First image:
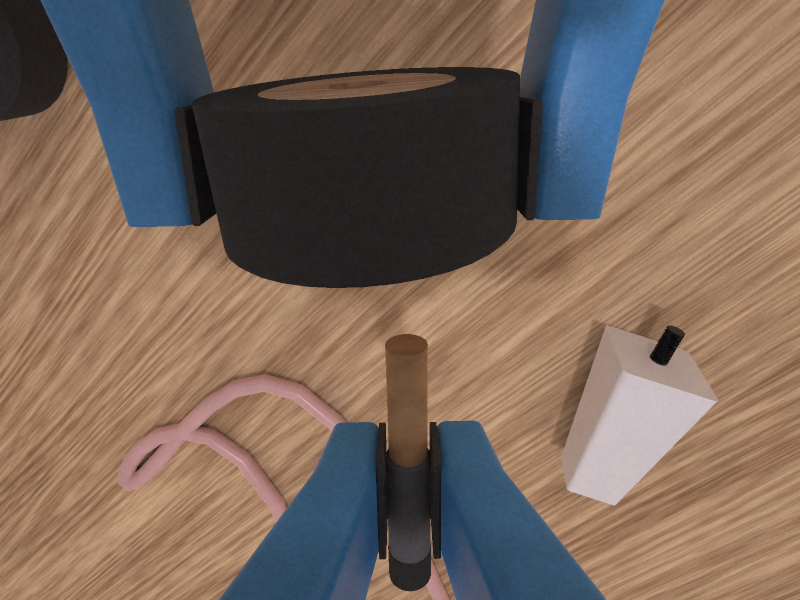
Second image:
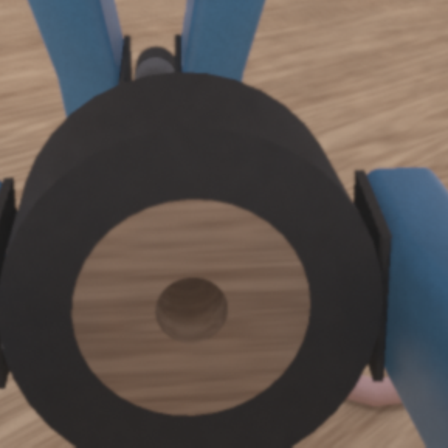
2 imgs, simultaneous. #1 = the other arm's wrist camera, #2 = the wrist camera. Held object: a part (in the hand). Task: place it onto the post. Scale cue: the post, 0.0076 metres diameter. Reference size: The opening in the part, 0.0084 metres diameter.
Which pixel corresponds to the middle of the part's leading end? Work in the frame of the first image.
(371, 228)
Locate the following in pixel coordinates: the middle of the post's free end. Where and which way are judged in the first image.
(406, 344)
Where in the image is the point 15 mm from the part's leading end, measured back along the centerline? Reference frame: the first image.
(361, 130)
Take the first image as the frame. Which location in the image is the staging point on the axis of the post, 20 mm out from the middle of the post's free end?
(404, 239)
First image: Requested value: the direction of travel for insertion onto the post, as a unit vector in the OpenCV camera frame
[0.02, 0.89, 0.45]
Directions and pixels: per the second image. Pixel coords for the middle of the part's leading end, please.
(180, 223)
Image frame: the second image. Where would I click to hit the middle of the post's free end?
(148, 173)
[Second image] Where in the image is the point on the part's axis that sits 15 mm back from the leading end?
(188, 281)
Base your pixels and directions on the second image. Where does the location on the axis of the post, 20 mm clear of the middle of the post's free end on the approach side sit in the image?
(144, 231)
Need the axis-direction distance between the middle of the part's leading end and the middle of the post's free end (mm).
22.8 mm
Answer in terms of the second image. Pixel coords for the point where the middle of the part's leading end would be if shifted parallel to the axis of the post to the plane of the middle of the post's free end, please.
(179, 158)
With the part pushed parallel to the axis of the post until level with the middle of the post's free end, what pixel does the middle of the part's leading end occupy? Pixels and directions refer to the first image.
(376, 352)
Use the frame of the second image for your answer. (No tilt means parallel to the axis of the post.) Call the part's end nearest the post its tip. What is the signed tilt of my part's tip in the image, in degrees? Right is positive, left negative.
-3°
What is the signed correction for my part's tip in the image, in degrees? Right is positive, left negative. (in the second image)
3°
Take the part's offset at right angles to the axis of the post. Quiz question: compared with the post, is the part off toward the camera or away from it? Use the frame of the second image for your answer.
Toward it
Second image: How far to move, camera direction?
2.8 mm away from the camera.
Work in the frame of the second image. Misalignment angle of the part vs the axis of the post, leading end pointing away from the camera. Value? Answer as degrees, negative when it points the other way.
0
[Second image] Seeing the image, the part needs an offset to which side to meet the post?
The left
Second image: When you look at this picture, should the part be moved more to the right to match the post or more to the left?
left
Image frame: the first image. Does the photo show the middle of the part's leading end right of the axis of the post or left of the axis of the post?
Left
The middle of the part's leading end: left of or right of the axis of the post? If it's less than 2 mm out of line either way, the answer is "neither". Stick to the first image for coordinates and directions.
Left
